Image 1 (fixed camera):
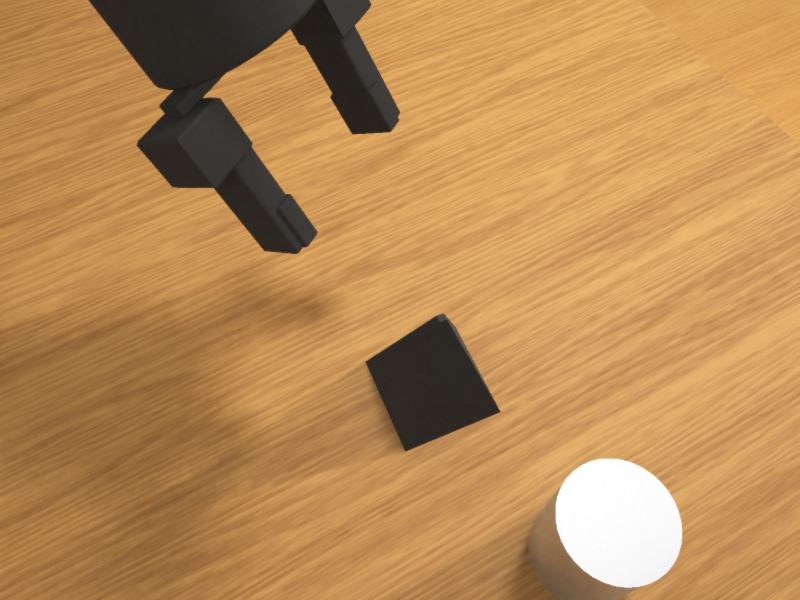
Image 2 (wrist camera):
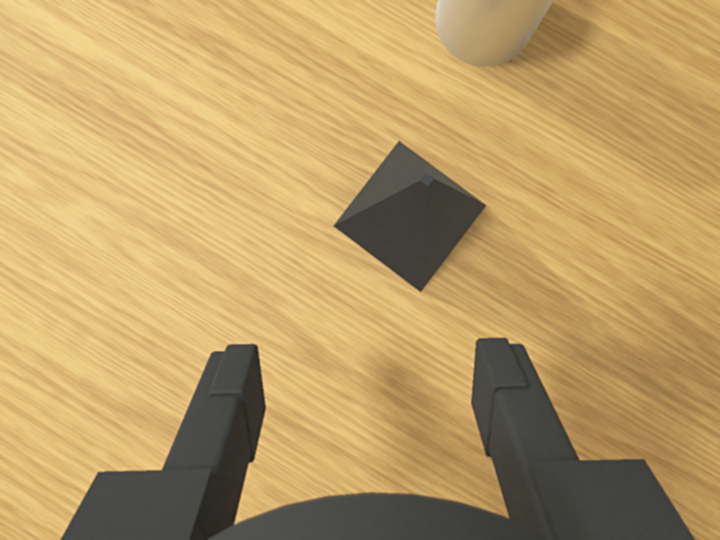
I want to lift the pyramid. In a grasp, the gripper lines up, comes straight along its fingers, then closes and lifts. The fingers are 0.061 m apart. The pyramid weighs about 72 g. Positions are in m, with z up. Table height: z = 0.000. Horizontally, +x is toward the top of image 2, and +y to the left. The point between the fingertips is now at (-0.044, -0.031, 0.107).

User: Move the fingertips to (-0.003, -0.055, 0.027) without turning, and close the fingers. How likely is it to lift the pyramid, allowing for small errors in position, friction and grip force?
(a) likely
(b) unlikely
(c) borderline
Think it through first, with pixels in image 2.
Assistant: Open fingertips: (351, 260) and (489, 256)
Their height above the table: 0.027 m
Way in: clear.
The fingers overlap it by 0.009 m from their tips.
They meet a corner or a slope.
That's too steep for friction to hold.
Answer: b
